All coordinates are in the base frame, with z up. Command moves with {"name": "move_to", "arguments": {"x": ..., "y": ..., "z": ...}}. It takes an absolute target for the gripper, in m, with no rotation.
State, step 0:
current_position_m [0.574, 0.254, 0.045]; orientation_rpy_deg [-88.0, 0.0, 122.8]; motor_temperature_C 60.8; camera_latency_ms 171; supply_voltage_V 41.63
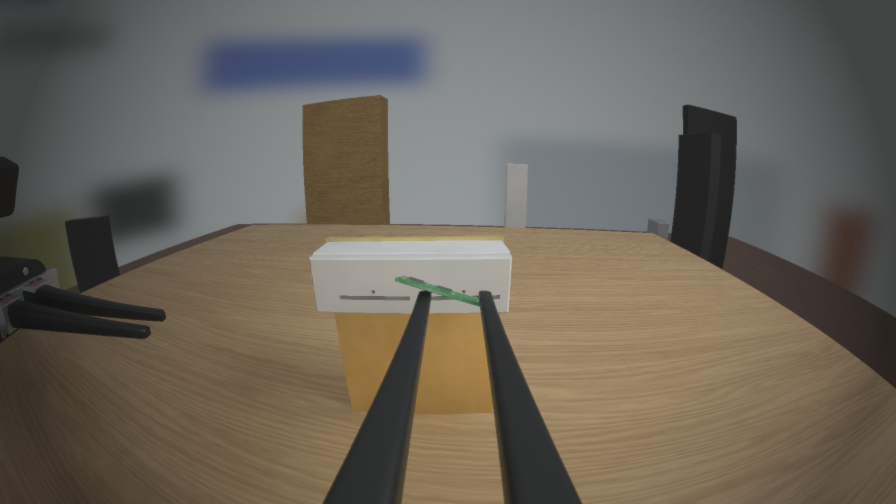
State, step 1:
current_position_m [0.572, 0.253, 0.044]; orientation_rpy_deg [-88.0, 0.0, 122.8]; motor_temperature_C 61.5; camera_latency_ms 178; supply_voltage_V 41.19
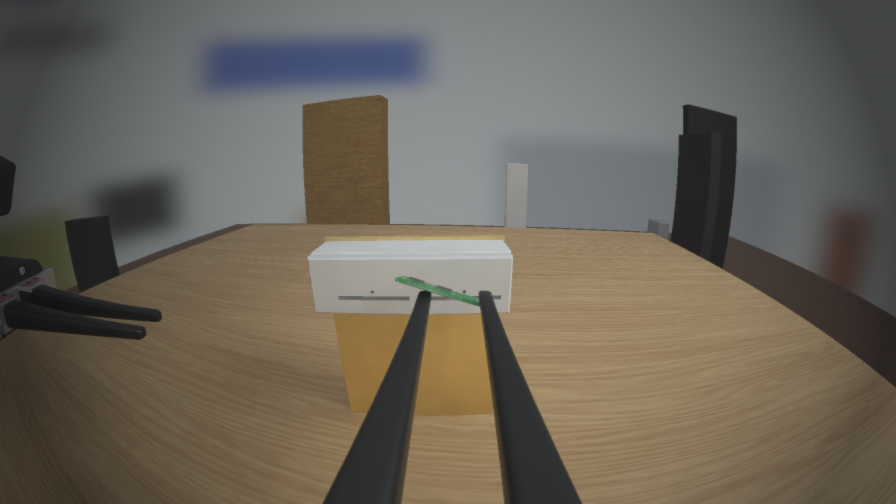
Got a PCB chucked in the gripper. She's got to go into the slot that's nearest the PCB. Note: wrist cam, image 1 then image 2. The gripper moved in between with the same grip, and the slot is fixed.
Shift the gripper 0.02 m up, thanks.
{"name": "move_to", "arguments": {"x": 0.572, "y": 0.253, "z": 0.064}}
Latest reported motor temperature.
61.5 C
